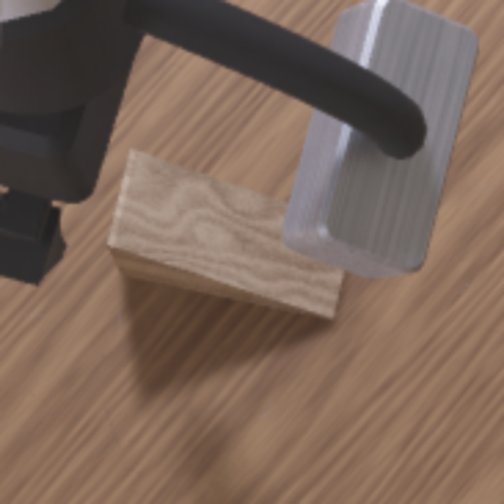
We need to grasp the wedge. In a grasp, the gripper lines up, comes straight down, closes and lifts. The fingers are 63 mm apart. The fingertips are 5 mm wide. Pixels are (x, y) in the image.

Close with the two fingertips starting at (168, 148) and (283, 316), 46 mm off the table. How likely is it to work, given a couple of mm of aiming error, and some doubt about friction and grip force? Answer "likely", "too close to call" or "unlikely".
unlikely
